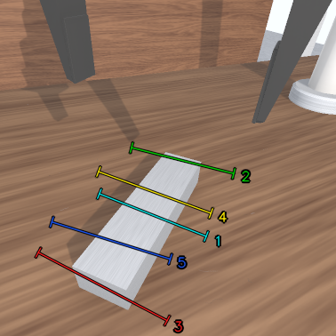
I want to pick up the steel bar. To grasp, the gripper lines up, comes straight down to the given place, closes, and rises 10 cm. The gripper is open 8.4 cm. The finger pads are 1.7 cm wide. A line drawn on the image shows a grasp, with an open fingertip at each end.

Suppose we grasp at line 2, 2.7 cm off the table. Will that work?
No
